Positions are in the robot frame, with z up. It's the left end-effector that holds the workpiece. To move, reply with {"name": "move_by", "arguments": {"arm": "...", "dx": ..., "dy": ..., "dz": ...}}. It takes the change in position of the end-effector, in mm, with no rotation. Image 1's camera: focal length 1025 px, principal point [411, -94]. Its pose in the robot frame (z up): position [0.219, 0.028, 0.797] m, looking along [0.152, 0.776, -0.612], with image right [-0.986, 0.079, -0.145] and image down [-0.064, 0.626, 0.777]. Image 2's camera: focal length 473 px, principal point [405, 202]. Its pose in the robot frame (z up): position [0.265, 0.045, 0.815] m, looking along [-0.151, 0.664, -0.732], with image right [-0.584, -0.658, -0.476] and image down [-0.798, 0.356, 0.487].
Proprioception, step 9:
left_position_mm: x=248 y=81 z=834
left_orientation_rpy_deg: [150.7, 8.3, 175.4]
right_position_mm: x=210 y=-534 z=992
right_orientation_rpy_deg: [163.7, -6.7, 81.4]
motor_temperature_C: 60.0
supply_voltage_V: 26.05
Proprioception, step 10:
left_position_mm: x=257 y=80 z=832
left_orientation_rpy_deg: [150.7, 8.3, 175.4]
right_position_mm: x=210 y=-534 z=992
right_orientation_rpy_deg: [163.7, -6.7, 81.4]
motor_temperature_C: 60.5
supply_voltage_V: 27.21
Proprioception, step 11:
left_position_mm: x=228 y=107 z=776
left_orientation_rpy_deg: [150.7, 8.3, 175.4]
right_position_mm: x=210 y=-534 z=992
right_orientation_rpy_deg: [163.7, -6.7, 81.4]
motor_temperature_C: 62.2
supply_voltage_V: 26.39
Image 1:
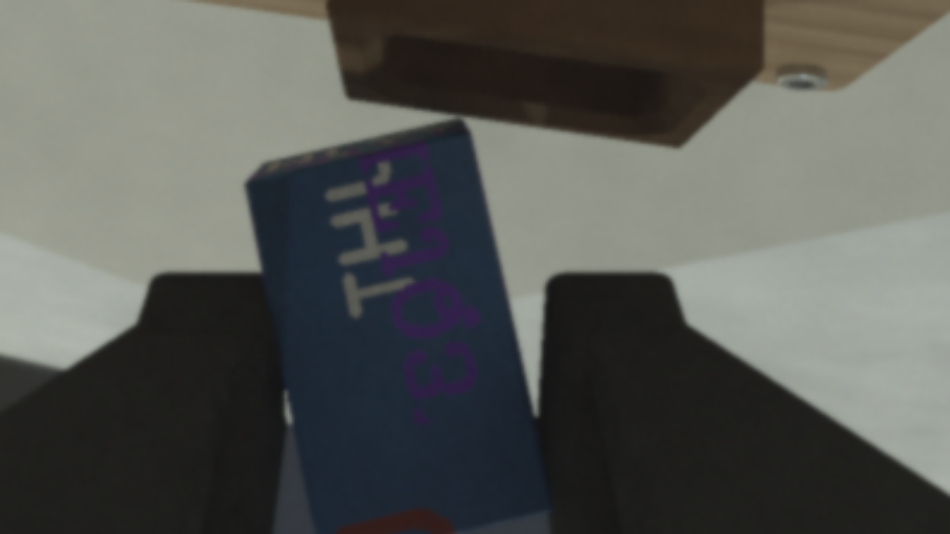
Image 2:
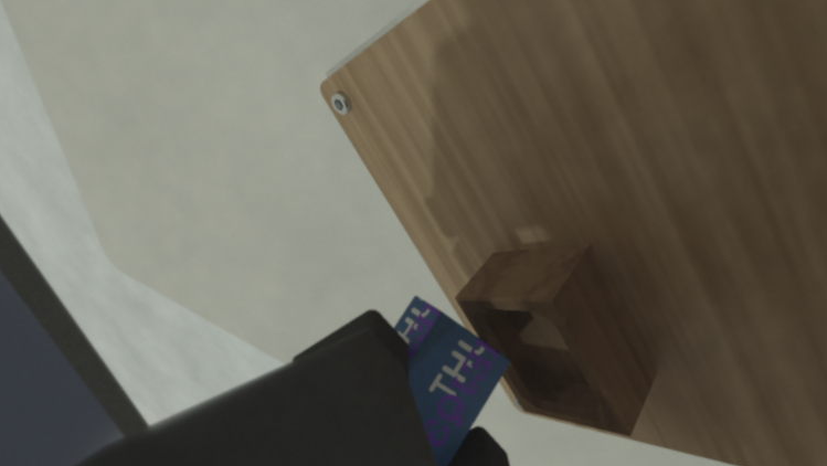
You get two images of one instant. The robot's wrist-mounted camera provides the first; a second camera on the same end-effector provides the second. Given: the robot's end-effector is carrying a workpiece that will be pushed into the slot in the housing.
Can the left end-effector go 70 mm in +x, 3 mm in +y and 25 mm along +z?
{"name": "move_by", "arguments": {"arm": "left", "dx": 70, "dy": 3, "dz": 25}}

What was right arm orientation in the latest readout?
[163.7, -6.7, 81.4]

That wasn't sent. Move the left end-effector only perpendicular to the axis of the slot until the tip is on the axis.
{"name": "move_by", "arguments": {"arm": "left", "dx": -12, "dy": -5, "dz": 1}}
